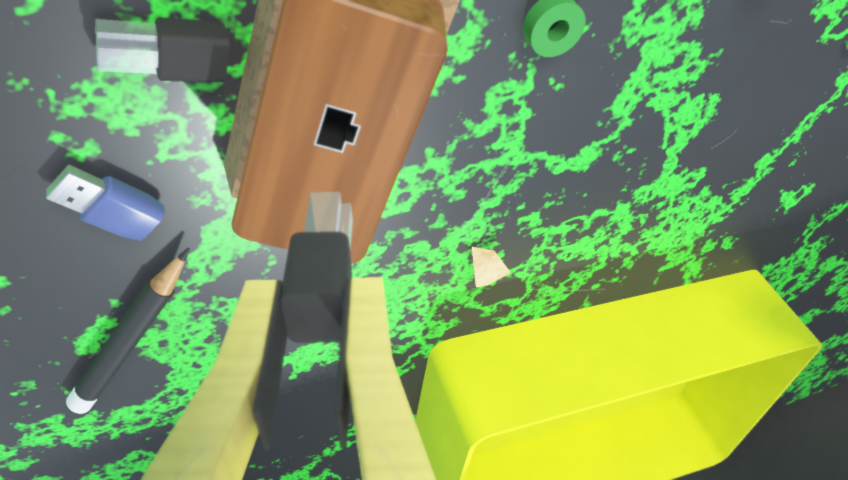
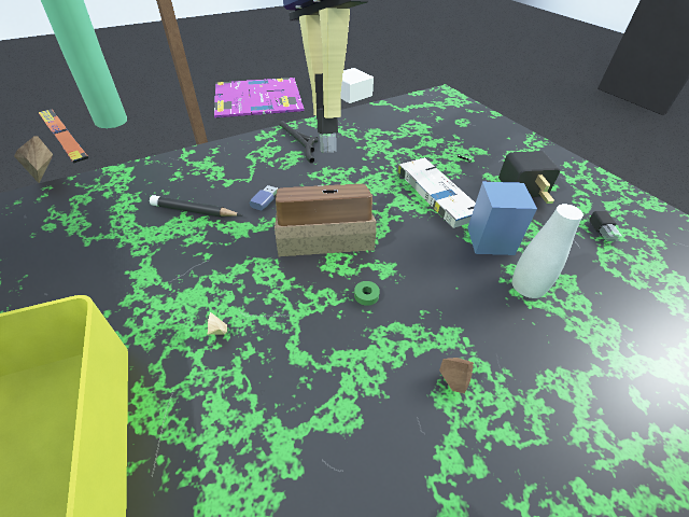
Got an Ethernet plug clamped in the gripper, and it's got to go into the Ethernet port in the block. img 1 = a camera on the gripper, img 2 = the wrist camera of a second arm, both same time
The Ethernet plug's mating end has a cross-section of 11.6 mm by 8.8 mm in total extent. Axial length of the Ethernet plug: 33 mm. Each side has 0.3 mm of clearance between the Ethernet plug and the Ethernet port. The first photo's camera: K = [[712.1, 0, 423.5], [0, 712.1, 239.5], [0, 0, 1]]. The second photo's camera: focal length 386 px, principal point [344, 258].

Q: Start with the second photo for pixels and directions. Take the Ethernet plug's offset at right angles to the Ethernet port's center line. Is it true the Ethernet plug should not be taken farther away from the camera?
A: No

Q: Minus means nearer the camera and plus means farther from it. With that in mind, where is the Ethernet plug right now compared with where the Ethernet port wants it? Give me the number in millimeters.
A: -0.8 mm
